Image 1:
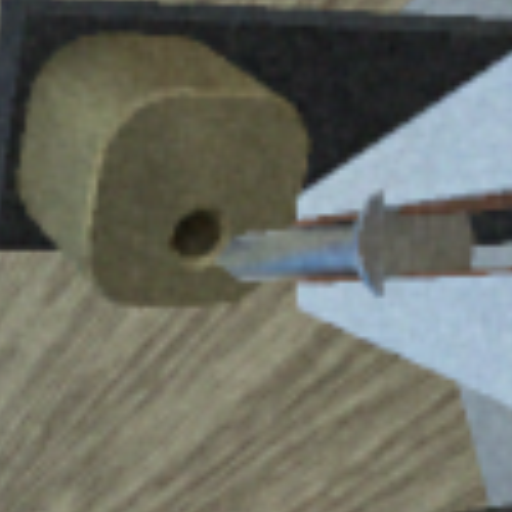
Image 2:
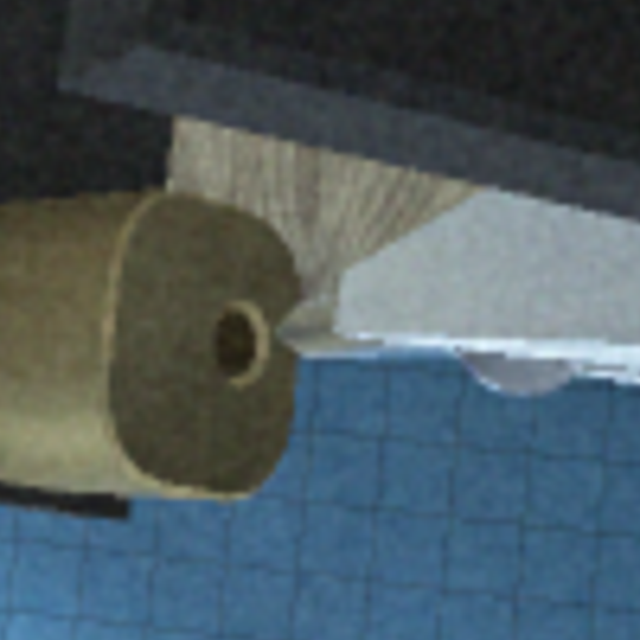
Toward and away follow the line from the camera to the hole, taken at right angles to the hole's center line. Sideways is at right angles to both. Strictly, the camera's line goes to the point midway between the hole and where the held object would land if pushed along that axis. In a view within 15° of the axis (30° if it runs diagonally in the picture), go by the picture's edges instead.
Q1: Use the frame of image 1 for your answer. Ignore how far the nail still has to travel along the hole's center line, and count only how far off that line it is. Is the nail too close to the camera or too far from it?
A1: Too far

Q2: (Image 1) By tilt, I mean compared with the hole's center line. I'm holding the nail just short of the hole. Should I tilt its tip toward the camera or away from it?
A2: Toward the camera.

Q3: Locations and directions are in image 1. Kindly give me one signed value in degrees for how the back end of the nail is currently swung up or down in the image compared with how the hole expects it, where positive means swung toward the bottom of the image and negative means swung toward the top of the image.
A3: -18.2°
